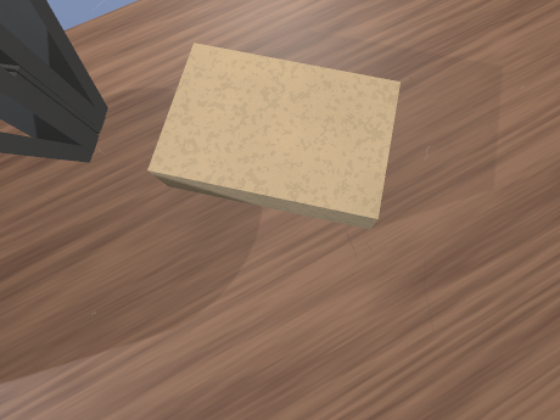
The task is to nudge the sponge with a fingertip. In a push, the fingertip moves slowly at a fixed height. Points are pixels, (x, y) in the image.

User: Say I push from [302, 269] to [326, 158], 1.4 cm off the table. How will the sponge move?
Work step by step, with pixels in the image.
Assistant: In the image, it goes mostly up.
The center of mass is at [281, 135].
The push's line passes right of the center of mass.
Pushing up, right of the center of mass, turns it counterclockwise.
Answer: It slides, and turns counterclockwise by about 25° (seen from above).
